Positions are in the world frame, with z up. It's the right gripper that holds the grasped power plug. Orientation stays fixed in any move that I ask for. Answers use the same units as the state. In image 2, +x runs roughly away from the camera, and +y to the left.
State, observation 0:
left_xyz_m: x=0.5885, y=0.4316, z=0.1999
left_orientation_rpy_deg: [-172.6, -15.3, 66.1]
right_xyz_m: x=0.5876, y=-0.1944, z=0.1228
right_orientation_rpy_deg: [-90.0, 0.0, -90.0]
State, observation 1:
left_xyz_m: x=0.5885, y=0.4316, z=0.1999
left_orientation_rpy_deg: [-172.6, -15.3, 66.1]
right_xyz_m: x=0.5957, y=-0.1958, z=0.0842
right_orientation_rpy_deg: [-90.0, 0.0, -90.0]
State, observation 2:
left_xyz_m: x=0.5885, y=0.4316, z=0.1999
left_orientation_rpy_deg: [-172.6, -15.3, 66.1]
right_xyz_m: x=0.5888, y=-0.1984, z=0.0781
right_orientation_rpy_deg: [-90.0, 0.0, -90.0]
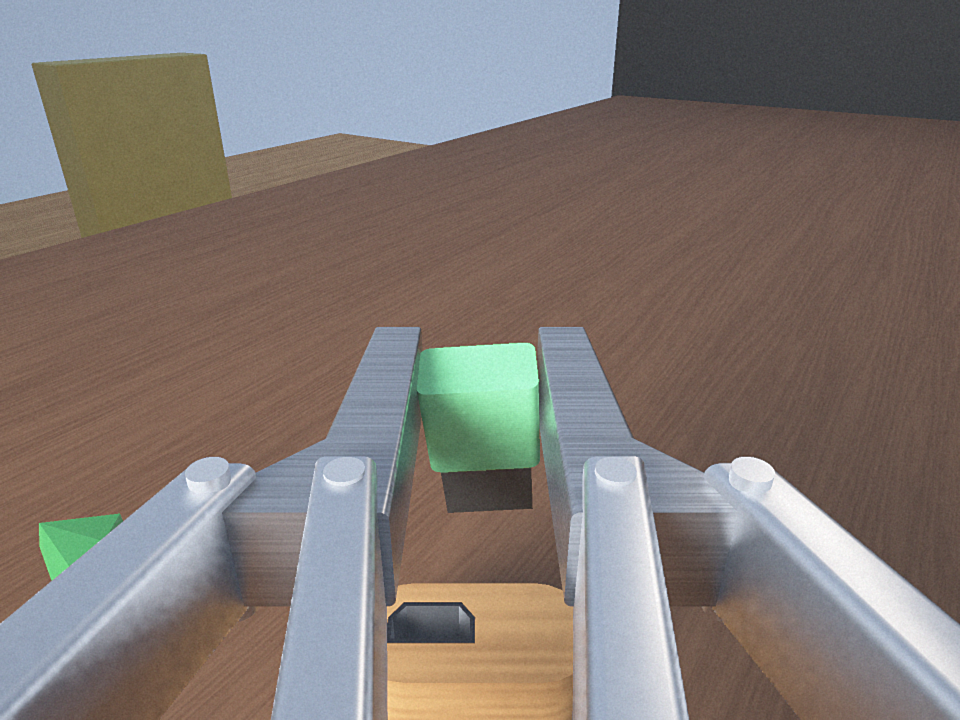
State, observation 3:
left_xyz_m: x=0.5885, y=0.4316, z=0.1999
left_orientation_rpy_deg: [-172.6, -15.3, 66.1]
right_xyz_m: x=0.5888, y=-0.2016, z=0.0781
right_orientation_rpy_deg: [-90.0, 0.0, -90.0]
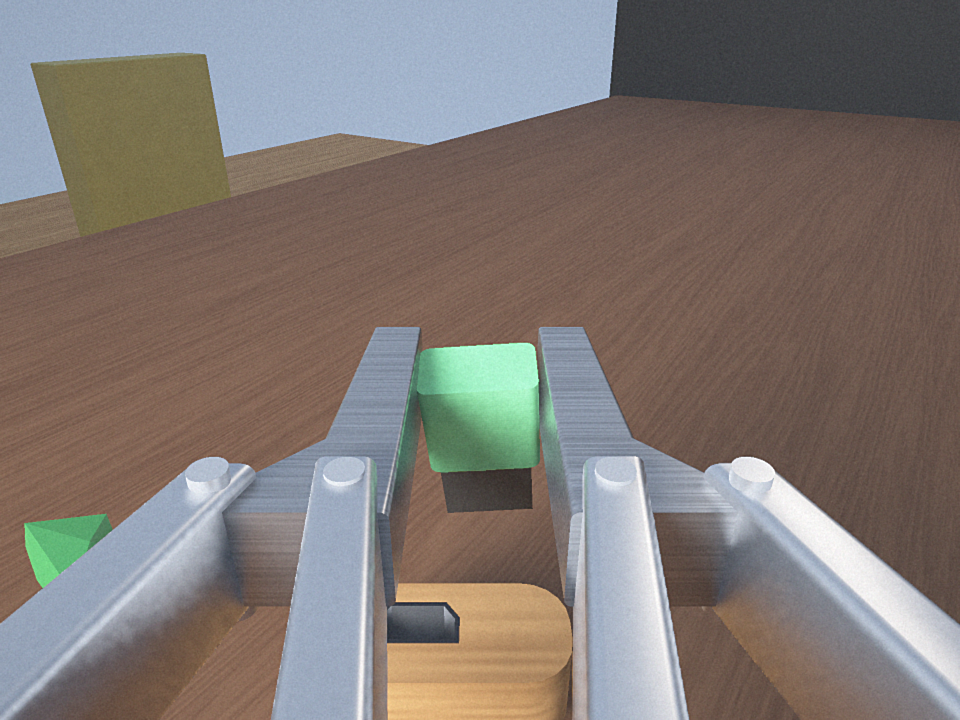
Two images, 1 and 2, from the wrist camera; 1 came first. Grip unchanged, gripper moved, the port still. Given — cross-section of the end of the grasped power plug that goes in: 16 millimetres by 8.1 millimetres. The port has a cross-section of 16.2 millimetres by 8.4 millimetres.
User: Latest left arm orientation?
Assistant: [-172.6, -15.3, 66.1]
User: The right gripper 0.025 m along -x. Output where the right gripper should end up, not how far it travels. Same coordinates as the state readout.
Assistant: x=0.5638, y=-0.2016, z=0.0781
